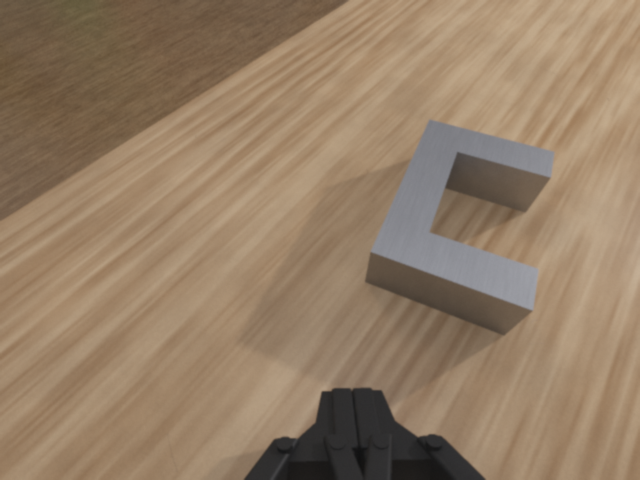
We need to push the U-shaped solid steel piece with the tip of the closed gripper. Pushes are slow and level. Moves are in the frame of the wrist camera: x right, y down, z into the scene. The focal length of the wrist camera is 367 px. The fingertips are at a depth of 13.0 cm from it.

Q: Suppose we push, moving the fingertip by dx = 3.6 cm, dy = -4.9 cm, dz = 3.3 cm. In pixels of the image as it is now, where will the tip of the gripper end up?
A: (425, 258)

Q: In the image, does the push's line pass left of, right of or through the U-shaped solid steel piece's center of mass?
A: Through it

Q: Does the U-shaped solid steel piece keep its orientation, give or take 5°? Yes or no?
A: Yes
